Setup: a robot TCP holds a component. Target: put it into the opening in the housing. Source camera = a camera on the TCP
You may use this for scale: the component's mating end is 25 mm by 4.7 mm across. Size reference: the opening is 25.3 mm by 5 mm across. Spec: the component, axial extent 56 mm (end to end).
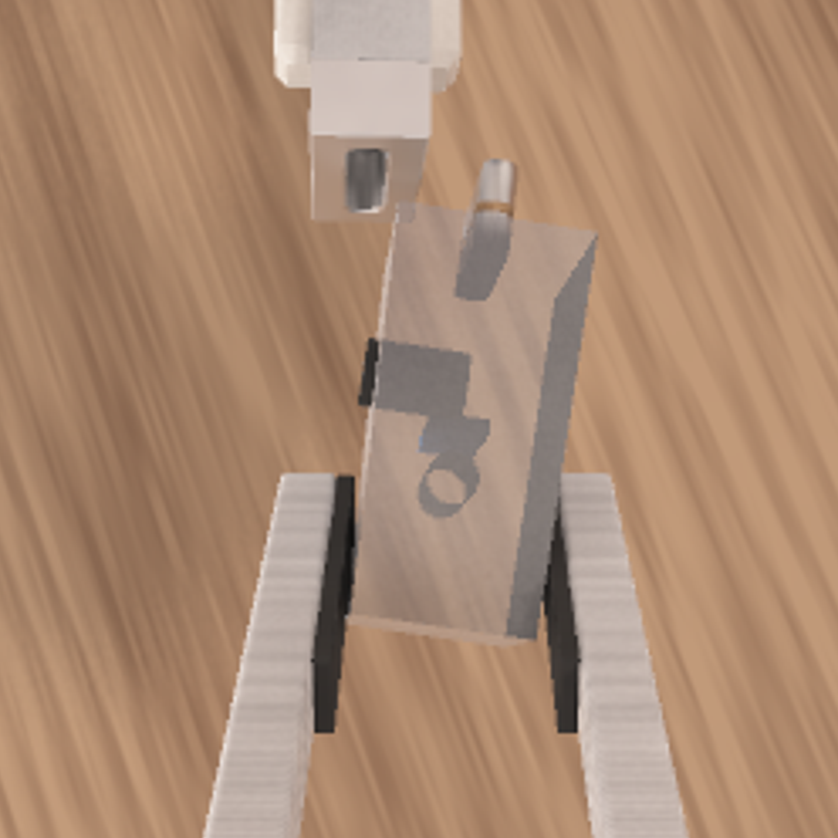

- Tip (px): [491, 191]
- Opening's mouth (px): [366, 183]
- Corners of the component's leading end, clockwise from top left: [485, 157], [520, 163], [496, 220], [465, 215]
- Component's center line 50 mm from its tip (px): [440, 575]
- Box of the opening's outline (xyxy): [345, 149, 389, 212]
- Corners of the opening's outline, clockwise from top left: [348, 149], [389, 150], [381, 212], [345, 211]
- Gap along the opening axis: 0.1 cm
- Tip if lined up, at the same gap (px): [365, 186]
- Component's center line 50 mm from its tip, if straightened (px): [497, 580]
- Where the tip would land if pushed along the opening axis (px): [491, 187]
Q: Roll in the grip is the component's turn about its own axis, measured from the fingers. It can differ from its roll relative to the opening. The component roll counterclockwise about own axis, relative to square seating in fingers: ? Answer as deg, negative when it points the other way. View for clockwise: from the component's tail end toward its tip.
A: -6
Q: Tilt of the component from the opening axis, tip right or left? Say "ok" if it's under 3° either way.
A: Right
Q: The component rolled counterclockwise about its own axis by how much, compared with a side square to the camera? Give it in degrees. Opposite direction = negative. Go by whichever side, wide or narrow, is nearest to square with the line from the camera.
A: -5
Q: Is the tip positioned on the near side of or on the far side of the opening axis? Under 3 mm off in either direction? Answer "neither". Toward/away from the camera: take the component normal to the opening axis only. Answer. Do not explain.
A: neither
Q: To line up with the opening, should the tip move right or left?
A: Left
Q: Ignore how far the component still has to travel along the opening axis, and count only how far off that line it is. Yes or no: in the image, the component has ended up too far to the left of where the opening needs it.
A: No
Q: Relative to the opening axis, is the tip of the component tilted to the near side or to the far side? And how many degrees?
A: Far side, 1°
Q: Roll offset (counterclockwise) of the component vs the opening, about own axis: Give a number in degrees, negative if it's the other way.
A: -1
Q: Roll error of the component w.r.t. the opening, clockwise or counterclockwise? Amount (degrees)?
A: Clockwise, 1°
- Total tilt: 8°
